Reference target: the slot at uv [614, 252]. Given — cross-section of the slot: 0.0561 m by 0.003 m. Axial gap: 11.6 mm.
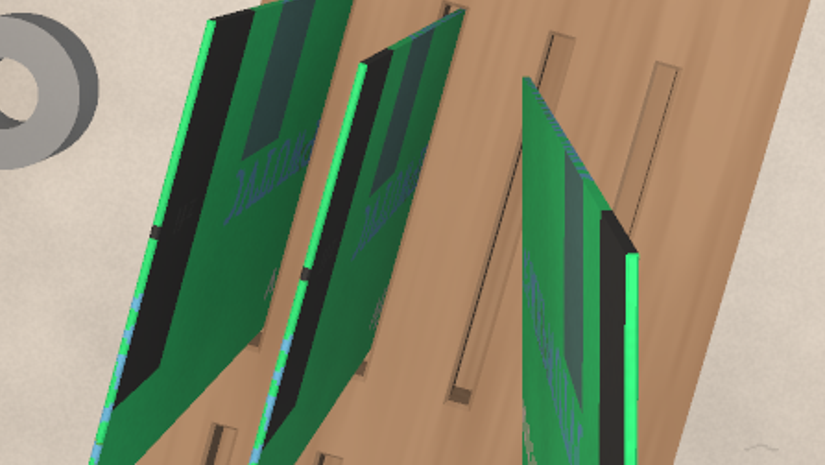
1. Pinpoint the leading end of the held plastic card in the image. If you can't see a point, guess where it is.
[525, 273]

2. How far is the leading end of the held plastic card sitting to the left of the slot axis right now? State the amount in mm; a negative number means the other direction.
11.3

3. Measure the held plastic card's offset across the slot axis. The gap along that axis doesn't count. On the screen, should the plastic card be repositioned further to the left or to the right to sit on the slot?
It should be repositioned further to the right.

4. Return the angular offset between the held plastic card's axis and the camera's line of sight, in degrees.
17.4

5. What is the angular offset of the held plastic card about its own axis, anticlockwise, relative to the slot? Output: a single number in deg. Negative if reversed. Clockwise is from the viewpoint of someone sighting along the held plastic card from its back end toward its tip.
15.6

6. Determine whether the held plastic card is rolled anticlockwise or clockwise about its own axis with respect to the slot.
Anticlockwise

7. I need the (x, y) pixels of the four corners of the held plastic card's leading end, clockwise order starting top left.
[522, 86], [529, 86], [528, 458], [521, 459]

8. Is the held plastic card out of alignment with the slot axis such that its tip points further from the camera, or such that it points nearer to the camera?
Further

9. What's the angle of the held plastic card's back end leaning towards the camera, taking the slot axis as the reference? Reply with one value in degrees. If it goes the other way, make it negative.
3.5

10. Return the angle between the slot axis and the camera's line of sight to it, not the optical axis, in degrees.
16.7

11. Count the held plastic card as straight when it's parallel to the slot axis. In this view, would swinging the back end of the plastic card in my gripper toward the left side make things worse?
No

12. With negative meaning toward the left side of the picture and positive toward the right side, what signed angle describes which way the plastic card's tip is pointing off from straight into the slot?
-10.9°

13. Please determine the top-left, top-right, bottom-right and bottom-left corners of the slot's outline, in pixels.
[658, 65], [678, 70], [571, 436], [552, 430]

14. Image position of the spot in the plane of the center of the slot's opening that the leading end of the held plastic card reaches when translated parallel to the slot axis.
[535, 249]
